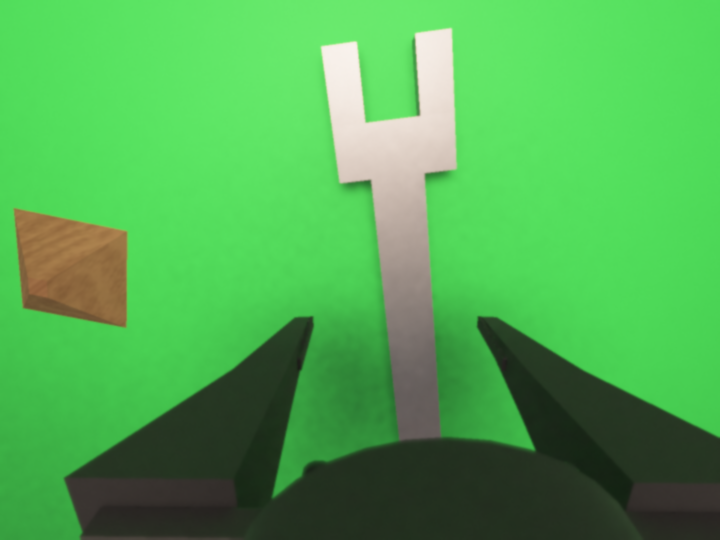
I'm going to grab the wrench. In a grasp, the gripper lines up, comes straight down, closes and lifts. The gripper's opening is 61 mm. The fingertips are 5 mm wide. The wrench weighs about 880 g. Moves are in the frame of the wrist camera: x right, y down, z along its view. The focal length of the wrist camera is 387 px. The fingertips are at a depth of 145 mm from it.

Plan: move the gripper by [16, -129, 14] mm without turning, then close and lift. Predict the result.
The fingers miss it, and close on air.

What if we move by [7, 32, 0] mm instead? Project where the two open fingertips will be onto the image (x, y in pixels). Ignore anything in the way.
[333, 406] and [497, 407]

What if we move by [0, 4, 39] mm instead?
[323, 317] and [451, 317]
